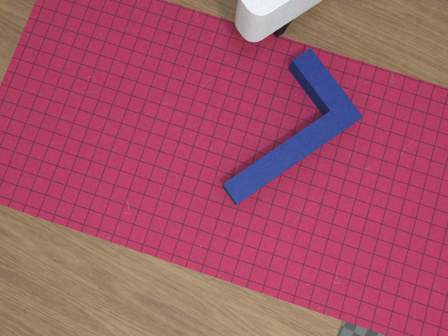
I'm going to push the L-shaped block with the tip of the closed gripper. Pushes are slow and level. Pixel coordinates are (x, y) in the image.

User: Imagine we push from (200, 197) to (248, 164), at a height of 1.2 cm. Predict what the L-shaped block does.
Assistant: It slides along with almost no turn.
